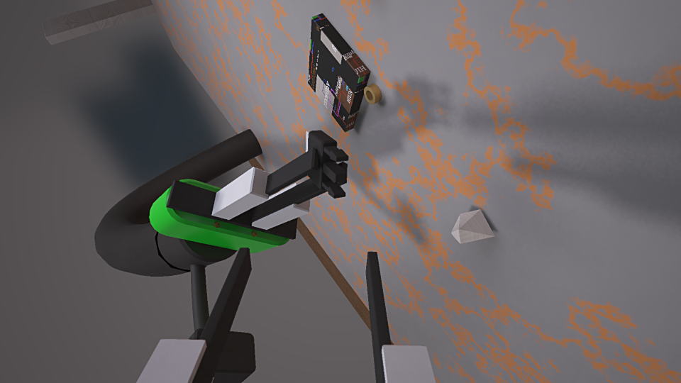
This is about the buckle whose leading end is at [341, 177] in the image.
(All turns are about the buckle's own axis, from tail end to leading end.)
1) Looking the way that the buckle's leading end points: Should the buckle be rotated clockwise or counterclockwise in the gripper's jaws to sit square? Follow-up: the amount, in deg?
counterclockwise, 29°

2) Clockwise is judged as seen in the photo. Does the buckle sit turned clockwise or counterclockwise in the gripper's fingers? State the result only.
counterclockwise
